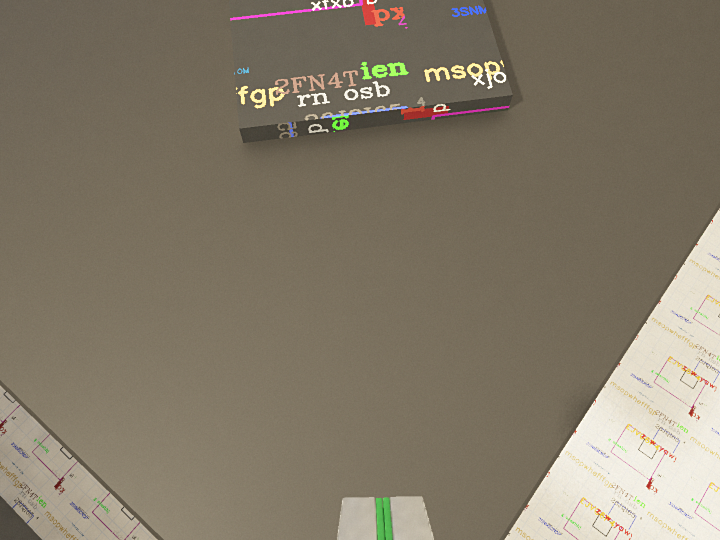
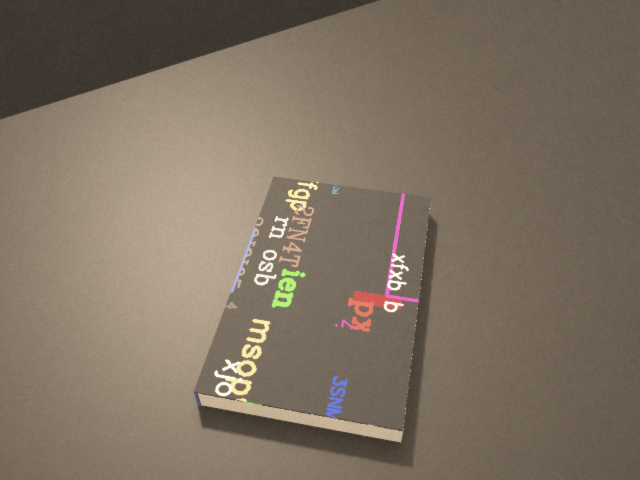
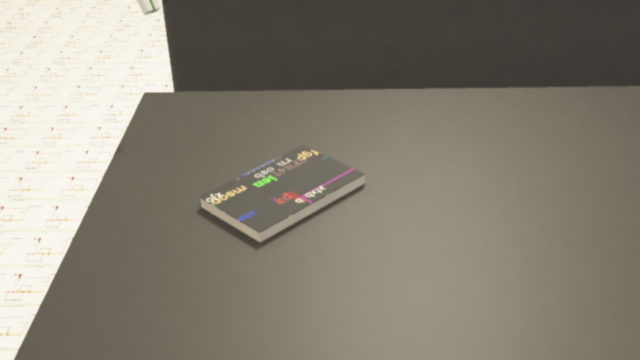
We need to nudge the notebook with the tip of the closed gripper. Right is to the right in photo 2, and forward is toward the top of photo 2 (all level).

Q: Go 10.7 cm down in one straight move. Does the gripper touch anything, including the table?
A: No
